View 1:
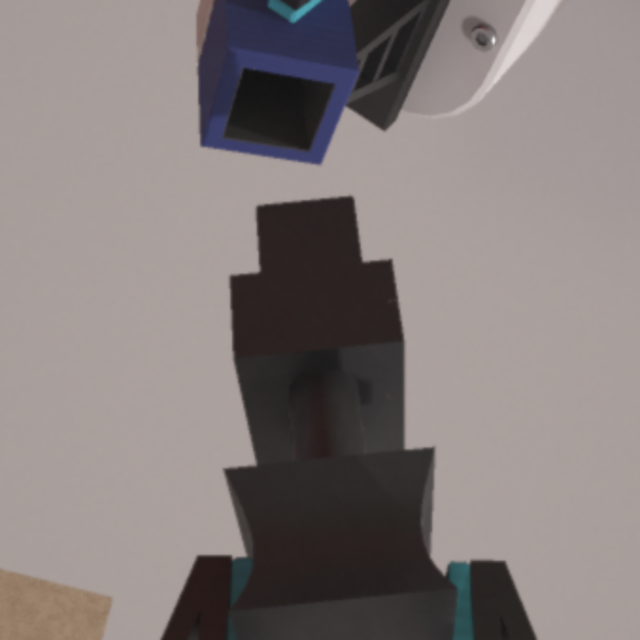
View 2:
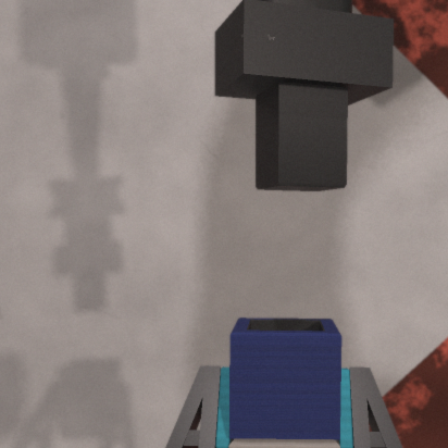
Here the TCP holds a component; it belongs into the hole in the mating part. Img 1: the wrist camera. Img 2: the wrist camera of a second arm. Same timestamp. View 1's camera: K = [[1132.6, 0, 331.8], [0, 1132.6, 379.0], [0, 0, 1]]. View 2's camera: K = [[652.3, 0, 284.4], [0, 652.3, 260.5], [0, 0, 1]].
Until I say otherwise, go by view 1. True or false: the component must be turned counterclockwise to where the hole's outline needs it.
False
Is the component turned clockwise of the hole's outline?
No.
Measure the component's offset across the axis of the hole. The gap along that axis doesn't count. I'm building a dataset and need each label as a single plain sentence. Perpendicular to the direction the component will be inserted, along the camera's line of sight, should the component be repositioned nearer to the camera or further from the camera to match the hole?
It should be repositioned further from the camera.
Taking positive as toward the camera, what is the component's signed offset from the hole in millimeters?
+1.3 mm
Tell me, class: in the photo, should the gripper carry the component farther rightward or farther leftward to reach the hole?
It should carry it farther leftward.
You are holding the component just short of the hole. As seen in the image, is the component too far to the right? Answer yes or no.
Yes
